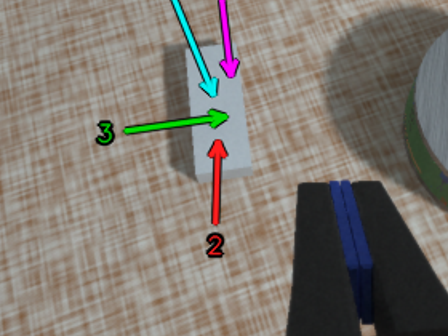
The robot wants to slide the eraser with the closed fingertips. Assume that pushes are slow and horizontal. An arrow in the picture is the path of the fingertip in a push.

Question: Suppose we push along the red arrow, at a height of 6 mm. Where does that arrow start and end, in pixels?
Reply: From (215, 222) to (218, 142)

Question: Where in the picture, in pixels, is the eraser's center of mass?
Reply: (218, 110)

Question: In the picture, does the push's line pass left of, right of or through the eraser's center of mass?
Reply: Through it

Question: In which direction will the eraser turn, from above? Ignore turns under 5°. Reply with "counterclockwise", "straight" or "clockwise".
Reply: straight
